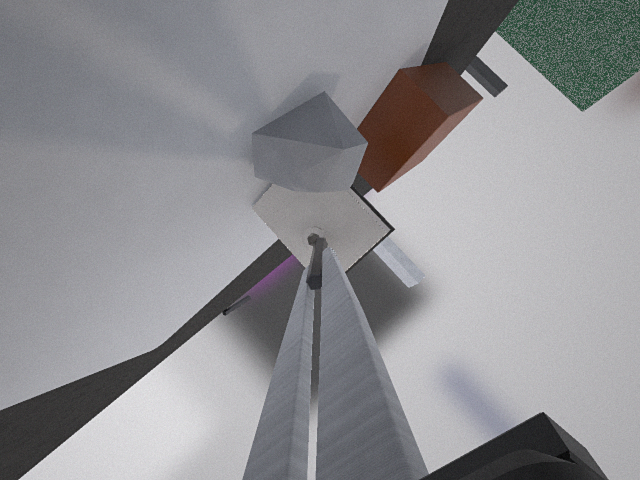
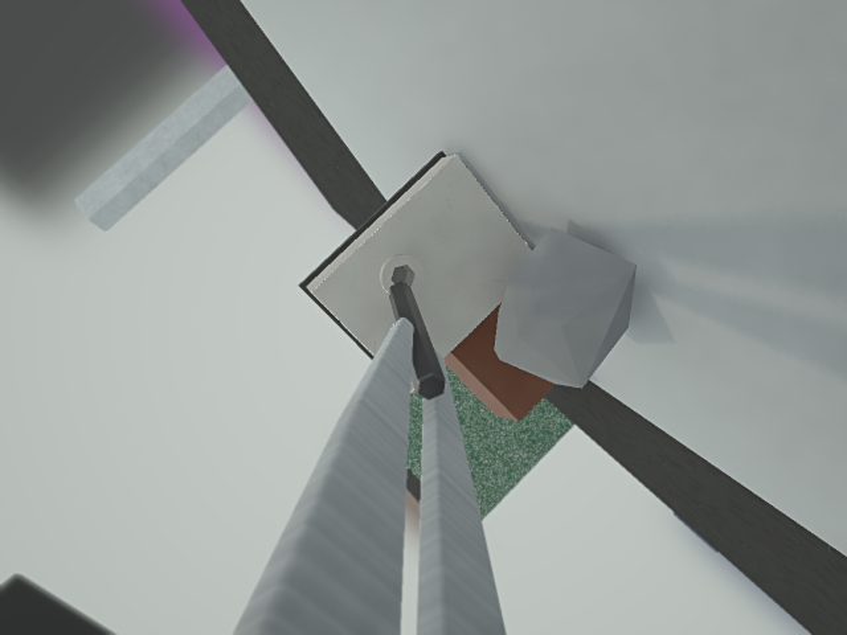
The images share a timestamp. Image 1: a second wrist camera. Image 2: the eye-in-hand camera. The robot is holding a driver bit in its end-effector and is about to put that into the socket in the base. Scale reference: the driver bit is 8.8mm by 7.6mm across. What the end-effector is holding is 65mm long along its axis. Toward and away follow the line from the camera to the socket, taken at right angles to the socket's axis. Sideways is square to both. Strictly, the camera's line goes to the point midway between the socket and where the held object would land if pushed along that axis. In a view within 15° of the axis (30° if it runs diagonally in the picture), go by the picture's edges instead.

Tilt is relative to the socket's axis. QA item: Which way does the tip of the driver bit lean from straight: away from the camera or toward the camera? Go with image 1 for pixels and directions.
The tip leans 11° away from the camera.
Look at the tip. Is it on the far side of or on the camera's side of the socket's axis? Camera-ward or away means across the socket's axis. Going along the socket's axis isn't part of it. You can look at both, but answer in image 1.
Camera's side
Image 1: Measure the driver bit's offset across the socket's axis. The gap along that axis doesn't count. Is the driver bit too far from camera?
No
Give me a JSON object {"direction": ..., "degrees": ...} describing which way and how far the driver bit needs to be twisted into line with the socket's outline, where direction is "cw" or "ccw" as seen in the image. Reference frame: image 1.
{"direction": "cw", "degrees": 15}
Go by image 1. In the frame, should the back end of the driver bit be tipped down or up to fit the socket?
up
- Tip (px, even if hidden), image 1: (320, 243)
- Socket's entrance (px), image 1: (313, 239)
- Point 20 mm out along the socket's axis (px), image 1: (302, 244)
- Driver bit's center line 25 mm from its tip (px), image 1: (319, 255)
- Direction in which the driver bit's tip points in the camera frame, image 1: [0.04, -0.28, 0.96]
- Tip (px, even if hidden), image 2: (399, 291)
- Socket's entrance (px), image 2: (403, 276)
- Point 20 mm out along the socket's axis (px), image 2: (418, 283)
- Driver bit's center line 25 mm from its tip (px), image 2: (409, 321)
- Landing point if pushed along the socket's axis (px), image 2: (398, 291)
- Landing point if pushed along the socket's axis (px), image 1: (321, 242)
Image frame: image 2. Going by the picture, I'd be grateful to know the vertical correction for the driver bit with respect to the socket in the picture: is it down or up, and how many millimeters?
Up, 5.5 mm
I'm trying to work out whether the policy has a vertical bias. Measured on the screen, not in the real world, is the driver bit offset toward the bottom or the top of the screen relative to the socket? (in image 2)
Bottom
